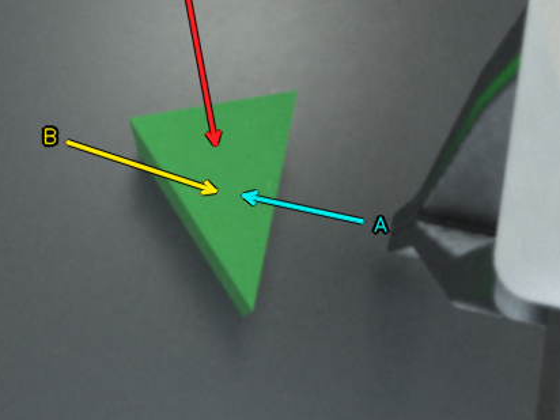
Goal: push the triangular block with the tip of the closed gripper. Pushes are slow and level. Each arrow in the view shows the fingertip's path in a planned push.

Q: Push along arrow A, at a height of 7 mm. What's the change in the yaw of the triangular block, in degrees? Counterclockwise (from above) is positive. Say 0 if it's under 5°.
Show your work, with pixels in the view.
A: The push goes from [362, 221] to [244, 195].
In the view, it goes mostly left.
The center of mass is at [223, 184]. Projected to the push's height, it's at [222, 191].
The push's line passes through the center of mass.
Pushing left, through the center of mass, slides it with almost no turn.
Answer: 0
